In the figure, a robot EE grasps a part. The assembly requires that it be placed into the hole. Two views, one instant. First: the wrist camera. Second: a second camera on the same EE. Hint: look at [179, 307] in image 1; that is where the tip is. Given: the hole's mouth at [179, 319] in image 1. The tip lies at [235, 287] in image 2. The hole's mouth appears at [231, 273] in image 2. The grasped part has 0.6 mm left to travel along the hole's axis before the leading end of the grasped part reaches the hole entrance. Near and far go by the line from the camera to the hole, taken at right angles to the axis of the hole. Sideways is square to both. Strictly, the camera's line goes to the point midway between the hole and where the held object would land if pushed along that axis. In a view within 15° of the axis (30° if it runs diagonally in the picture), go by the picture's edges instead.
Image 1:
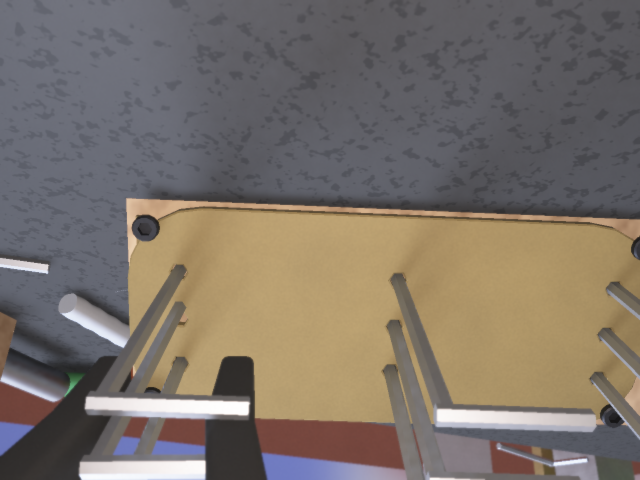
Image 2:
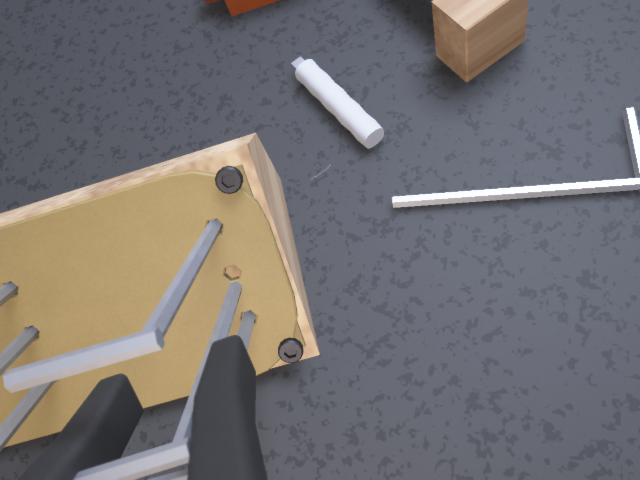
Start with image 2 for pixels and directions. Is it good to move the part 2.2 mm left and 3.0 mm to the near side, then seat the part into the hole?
Not yet. Turn the part 3° clockwise, as seen from its back end. Then make that move, and slide it straight in.
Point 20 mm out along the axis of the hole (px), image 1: [163, 352]
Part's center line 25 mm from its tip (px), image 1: [158, 347]
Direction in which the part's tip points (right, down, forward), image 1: [-0.01, -0.27, 0.96]
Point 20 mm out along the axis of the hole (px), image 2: [220, 303]
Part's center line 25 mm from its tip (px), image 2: [221, 329]
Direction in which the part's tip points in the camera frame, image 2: [0.00, -0.31, 0.95]
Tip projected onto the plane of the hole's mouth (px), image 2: [236, 286]
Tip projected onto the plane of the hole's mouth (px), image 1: [179, 306]
